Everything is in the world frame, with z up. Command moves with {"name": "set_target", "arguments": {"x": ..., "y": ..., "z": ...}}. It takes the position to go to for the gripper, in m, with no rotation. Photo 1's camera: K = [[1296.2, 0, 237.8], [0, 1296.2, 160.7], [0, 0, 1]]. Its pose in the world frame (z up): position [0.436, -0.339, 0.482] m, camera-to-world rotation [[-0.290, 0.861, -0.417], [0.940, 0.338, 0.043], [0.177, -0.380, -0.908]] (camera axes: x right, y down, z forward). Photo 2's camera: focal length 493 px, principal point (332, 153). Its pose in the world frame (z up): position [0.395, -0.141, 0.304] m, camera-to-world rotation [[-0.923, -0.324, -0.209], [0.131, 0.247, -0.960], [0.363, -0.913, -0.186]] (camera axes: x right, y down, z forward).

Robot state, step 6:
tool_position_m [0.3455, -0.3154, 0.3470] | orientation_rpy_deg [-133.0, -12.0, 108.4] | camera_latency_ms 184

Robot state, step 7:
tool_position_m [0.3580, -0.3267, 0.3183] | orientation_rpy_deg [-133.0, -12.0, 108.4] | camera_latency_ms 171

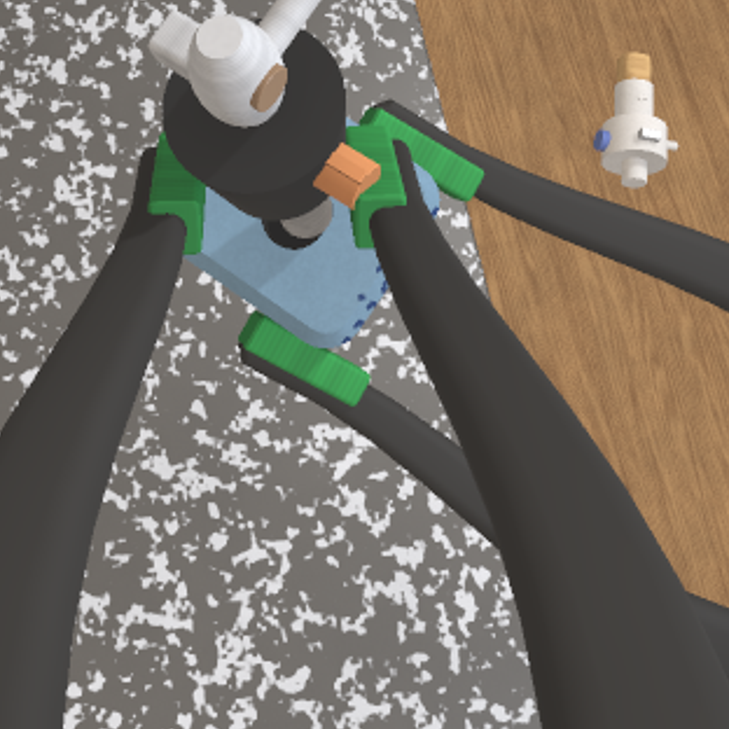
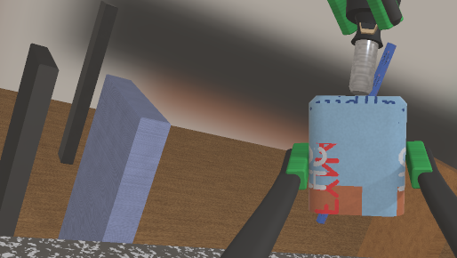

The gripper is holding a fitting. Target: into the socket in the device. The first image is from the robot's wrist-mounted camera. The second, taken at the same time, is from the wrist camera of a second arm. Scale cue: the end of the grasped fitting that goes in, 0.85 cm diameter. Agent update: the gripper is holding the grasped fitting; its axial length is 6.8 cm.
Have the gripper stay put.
{"name": "set_target", "arguments": {"x": 0.3580, "y": -0.3267, "z": 0.3183}}
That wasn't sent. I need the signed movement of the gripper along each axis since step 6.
[0.0125, -0.0113, -0.0287]
